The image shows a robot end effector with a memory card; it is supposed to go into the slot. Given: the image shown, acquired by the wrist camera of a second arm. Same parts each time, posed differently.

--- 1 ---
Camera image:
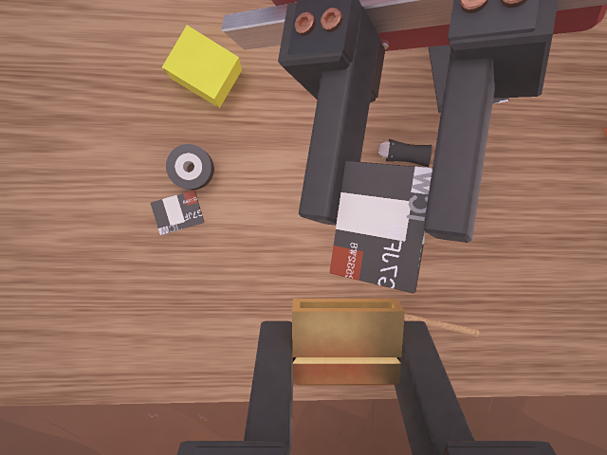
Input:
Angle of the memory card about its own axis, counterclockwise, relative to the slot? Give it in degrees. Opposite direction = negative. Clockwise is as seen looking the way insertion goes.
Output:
-30

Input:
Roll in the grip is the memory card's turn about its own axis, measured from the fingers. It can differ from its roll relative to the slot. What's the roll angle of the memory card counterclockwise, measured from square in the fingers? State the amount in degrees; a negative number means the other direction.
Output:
0

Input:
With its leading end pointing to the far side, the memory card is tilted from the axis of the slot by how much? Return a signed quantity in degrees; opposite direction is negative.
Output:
-10

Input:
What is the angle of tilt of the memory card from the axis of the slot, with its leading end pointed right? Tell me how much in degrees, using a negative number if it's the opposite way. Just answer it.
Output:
-6

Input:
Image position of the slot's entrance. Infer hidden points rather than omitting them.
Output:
(346, 304)

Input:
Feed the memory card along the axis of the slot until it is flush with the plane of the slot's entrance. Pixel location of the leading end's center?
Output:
(369, 303)

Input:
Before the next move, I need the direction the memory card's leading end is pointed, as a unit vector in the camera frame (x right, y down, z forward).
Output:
[-0.14, 0.99, 0.10]

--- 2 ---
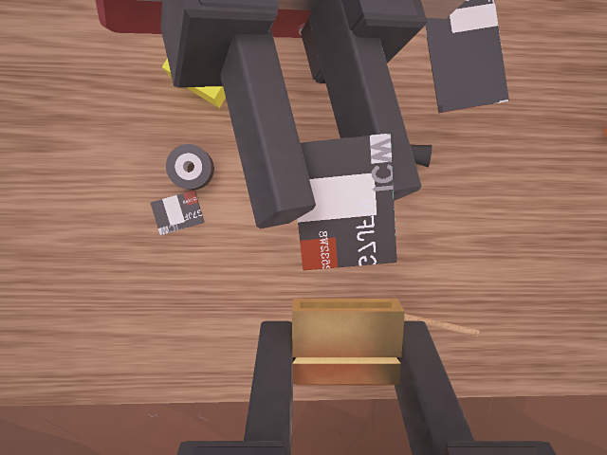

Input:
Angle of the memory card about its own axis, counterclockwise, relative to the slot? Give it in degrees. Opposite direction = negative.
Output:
-2

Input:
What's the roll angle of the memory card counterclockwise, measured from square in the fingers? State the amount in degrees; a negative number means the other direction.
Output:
-28

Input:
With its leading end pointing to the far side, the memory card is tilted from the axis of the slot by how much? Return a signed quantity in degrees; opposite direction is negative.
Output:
-2

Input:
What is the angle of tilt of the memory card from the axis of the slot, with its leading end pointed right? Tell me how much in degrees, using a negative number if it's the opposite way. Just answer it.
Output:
6

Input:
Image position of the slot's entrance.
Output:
(346, 304)

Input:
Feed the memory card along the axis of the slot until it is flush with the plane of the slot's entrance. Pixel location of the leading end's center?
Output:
(347, 310)

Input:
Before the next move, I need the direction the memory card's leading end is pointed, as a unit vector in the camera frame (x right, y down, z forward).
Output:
[0.10, 0.97, 0.21]

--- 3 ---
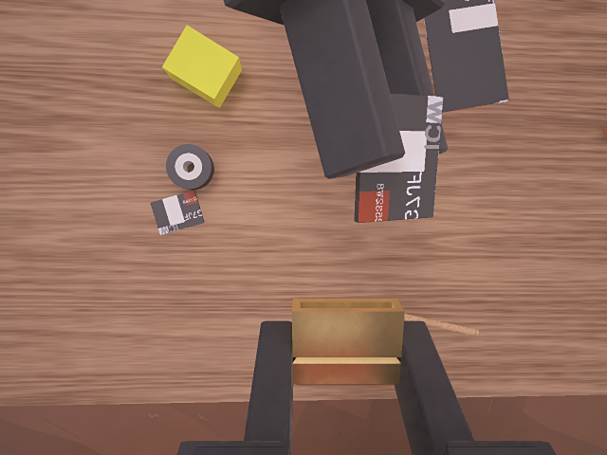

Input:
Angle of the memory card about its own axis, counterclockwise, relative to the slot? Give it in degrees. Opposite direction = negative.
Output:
23

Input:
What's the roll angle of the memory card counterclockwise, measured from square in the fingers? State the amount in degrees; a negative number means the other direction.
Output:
-30

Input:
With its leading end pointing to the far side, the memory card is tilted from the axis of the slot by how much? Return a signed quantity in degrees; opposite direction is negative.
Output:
-2

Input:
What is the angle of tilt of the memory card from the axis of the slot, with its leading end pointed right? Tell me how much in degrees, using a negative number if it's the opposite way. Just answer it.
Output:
0

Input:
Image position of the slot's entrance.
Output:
(346, 304)

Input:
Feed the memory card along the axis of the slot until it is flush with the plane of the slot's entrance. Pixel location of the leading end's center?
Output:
(390, 298)

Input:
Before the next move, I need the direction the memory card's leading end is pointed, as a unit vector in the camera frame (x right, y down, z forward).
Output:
[-0.01, 0.98, 0.21]

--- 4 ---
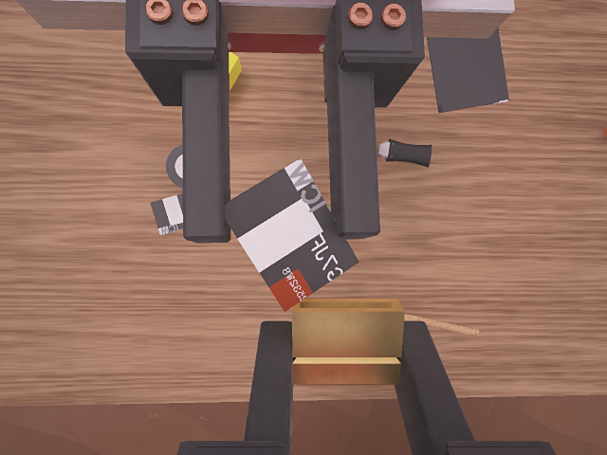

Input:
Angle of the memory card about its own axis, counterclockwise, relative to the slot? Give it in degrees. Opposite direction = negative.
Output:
16

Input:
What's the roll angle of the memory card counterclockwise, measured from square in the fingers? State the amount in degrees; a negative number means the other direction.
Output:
10

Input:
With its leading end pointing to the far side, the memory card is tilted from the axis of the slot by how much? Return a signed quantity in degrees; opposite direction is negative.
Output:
4

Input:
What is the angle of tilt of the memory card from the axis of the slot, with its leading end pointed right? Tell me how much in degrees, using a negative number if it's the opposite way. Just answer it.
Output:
29

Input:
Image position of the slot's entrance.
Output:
(346, 304)

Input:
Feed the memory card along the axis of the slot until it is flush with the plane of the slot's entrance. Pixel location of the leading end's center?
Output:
(321, 306)

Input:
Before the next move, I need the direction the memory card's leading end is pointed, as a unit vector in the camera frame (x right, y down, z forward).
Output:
[0.49, 0.84, 0.23]

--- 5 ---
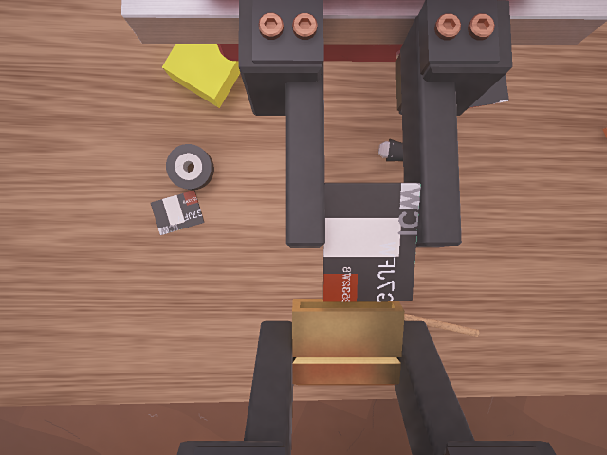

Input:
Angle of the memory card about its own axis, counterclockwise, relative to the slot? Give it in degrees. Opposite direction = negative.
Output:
1

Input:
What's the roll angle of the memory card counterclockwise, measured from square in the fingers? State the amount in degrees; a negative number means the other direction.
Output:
0

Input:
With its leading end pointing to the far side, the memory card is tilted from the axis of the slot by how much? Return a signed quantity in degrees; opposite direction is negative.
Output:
-1

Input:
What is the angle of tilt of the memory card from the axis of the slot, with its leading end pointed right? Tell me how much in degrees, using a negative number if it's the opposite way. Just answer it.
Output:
0

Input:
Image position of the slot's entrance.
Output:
(346, 304)

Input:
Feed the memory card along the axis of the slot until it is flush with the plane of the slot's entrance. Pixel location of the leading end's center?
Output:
(366, 305)

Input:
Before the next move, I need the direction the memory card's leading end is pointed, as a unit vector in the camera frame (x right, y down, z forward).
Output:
[0.00, 0.97, 0.24]

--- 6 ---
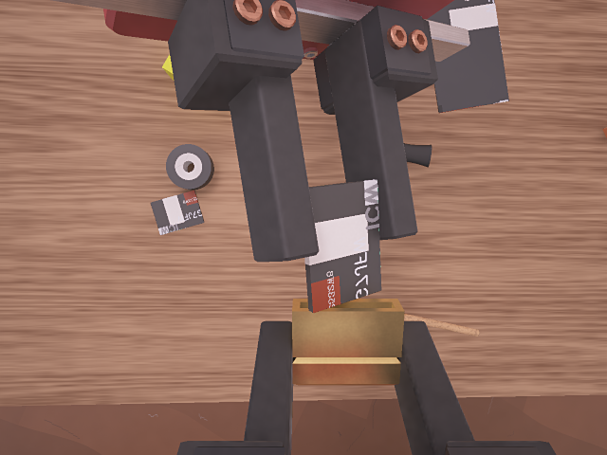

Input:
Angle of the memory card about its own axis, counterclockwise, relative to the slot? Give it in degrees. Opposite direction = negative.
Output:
33

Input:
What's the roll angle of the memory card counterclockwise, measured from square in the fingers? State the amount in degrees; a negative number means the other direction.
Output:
0

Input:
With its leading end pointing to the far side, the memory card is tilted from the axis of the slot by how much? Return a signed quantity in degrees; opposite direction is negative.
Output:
-4

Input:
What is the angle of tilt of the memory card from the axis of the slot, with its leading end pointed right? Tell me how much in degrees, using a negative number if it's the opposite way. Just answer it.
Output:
5

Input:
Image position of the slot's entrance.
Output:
(346, 304)

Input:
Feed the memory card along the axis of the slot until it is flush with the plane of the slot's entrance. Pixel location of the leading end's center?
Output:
(346, 304)

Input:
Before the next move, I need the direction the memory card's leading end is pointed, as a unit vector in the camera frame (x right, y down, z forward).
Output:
[0.07, 0.98, 0.18]

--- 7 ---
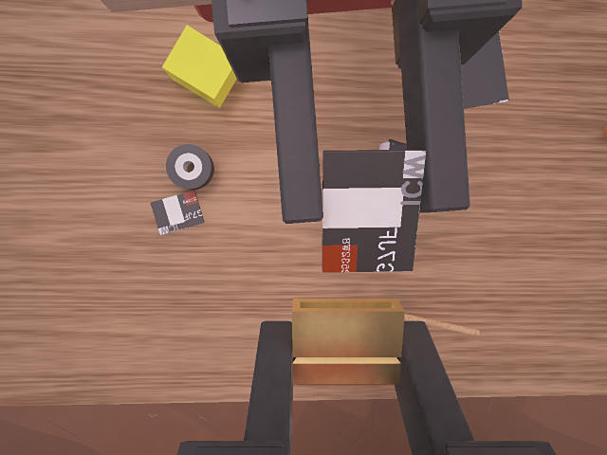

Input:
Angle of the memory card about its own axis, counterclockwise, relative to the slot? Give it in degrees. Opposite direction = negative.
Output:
1

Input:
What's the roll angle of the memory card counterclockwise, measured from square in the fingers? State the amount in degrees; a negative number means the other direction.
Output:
0

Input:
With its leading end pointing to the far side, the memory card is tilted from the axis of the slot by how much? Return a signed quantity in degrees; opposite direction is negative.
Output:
8

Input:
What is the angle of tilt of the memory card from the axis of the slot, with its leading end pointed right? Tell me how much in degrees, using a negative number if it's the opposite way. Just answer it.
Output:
-1

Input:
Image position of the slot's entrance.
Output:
(346, 304)

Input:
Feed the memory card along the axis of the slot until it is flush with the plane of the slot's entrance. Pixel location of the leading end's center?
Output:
(365, 304)

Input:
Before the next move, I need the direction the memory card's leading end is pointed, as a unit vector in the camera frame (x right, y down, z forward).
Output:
[0.01, 0.92, 0.38]

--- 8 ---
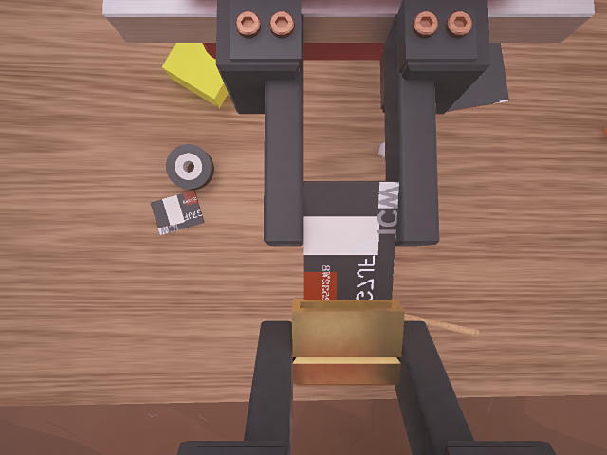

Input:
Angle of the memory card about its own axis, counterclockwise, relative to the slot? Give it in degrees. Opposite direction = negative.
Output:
0

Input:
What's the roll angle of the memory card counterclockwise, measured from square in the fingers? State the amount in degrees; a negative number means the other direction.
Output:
0

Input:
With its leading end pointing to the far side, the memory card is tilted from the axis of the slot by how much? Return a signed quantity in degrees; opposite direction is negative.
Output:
0

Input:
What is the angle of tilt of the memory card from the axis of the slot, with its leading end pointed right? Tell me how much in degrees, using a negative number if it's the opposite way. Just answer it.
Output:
0

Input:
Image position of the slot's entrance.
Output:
(346, 304)

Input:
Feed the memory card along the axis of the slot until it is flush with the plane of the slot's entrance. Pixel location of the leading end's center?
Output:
(346, 304)

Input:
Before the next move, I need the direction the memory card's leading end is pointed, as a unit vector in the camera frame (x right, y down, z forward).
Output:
[0.00, 0.97, 0.25]
